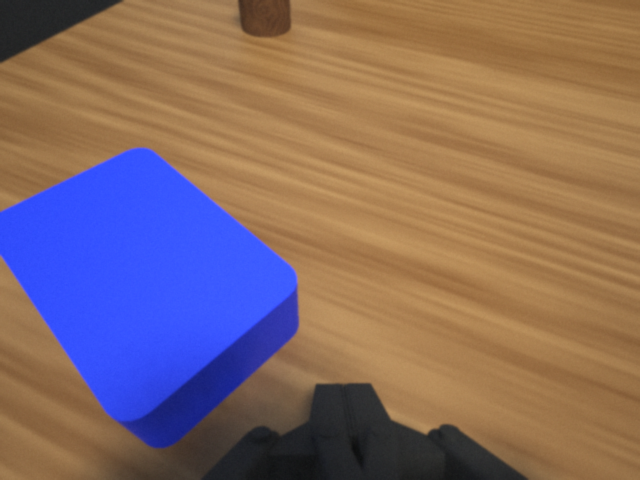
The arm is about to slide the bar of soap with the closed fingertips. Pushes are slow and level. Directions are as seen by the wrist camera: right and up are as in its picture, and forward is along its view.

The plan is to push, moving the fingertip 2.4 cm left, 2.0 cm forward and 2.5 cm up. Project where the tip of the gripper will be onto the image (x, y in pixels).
(271, 307)

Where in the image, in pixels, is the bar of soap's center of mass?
(148, 274)

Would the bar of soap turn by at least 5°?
Yes.
